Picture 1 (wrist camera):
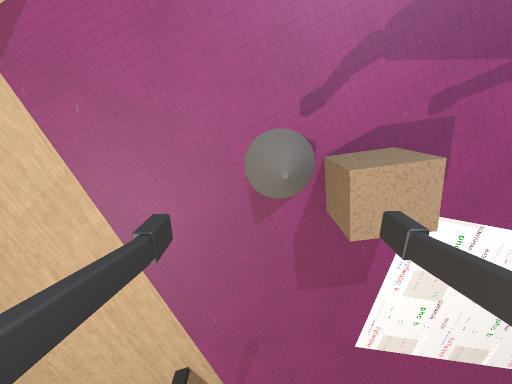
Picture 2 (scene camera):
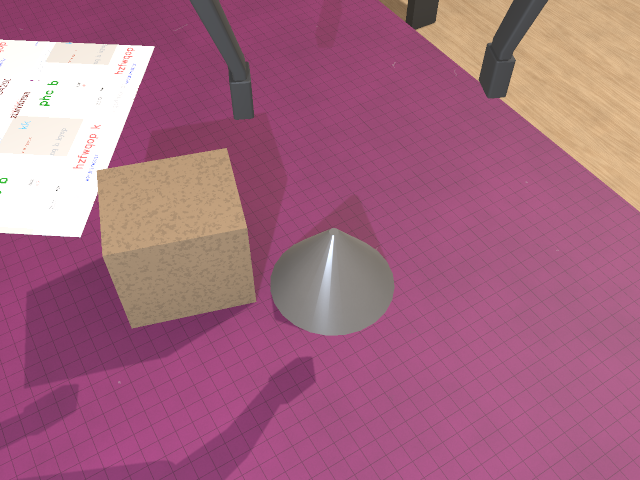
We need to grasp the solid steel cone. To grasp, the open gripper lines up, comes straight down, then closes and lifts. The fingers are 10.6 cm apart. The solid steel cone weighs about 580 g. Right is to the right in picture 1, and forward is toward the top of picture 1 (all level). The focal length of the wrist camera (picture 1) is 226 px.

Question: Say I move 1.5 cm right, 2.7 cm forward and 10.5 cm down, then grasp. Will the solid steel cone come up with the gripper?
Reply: No.

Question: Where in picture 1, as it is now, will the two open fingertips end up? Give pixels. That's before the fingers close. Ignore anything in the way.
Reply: [225, 147] and [341, 145]
